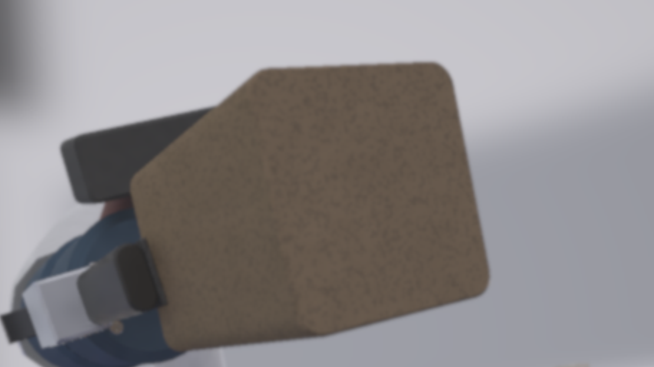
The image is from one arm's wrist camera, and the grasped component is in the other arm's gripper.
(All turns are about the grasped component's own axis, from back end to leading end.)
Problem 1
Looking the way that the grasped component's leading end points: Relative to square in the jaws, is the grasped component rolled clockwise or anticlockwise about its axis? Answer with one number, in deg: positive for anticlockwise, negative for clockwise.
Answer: +6
